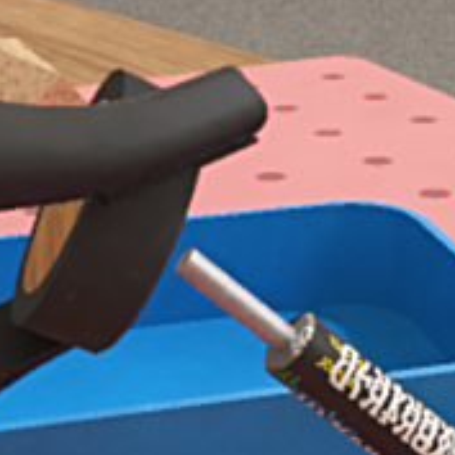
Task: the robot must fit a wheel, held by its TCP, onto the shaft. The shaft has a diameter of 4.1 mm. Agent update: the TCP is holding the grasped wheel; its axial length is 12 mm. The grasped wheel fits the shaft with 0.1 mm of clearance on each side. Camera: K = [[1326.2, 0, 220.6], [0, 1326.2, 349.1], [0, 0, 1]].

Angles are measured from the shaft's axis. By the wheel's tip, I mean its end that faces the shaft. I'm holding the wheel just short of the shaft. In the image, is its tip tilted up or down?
Up

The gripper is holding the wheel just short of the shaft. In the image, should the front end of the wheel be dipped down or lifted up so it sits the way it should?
down
